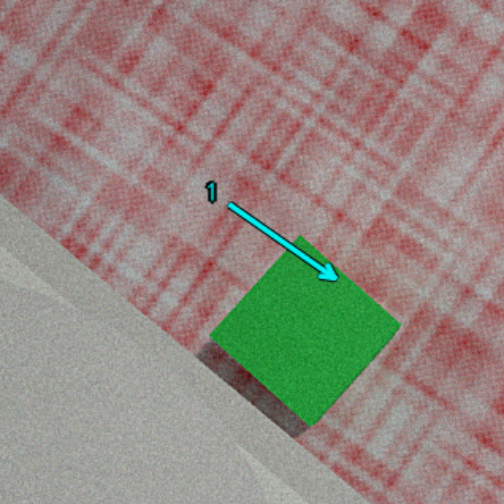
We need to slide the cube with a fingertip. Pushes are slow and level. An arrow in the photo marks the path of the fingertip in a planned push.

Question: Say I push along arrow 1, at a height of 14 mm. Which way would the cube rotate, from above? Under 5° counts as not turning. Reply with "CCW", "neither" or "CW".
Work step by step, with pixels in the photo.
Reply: The push goes from [230, 205] to [334, 278].
In the photo, it goes mostly right.
The center of mass is at [309, 337].
The push's line passes above the center of mass.
Pushing right, above the center of mass, turns it clockwise.
Answer: CW
